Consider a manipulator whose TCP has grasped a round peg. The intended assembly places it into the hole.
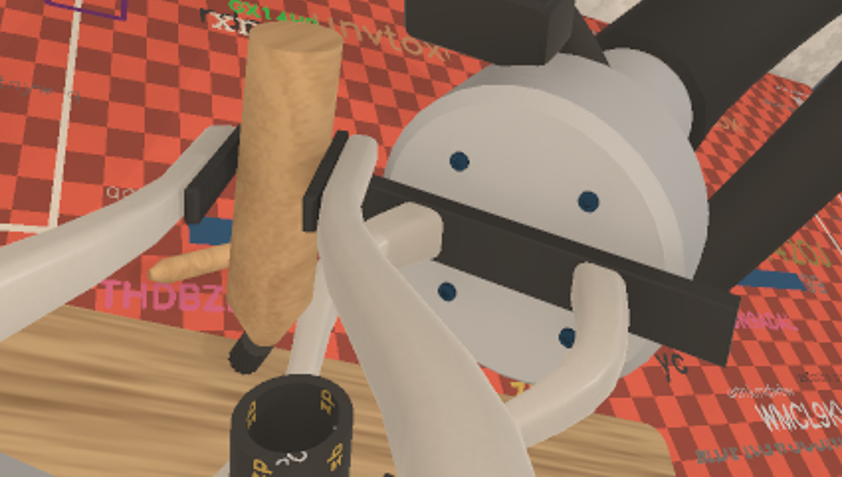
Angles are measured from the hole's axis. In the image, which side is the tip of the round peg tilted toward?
Left
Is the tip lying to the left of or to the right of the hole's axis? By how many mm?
Left, 4.4 mm
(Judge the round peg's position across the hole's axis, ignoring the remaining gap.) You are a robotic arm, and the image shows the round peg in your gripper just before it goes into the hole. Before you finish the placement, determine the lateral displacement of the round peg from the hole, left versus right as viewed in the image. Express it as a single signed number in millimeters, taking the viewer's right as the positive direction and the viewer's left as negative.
-4.4 mm
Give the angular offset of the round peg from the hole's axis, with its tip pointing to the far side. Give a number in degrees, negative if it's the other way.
1
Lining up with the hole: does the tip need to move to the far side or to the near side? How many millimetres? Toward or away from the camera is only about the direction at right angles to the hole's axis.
Near side, 4.7 mm
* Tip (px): (265, 336)
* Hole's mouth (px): (293, 415)
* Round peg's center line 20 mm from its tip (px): (278, 217)
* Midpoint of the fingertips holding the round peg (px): (294, 141)
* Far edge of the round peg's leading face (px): (266, 326)
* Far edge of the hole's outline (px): (293, 382)
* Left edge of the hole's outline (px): (245, 419)
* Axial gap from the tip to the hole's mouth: 10.5 mm
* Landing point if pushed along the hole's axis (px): (263, 395)
